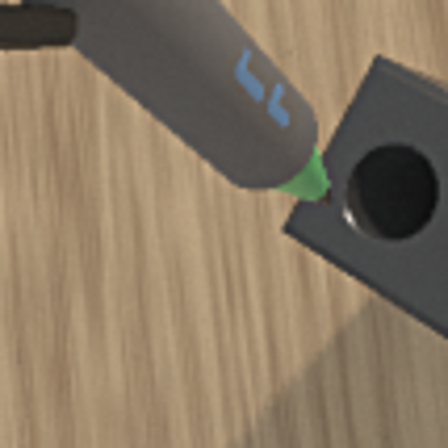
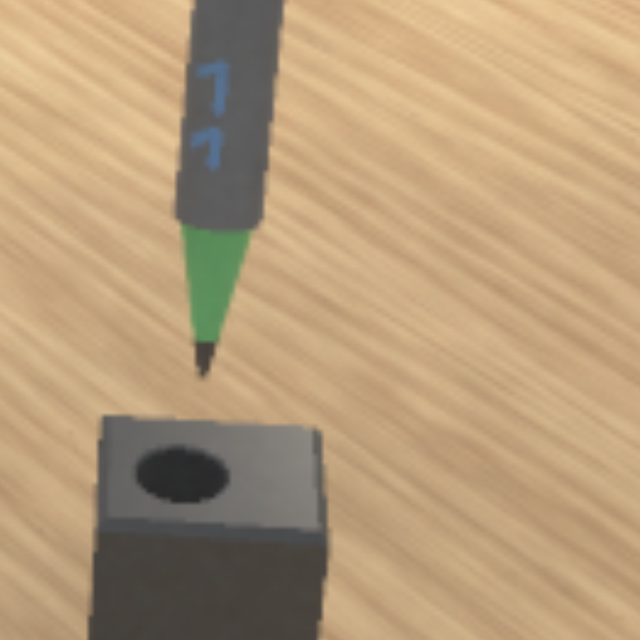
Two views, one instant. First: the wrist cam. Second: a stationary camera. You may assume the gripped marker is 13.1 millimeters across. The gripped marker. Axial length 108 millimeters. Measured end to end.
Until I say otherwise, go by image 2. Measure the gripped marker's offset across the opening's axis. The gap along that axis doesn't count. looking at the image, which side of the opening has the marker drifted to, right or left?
right
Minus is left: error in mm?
2.0 mm
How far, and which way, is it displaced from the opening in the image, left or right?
2.0 mm right
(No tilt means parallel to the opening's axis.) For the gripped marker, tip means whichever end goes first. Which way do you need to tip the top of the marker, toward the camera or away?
toward
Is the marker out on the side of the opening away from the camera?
No
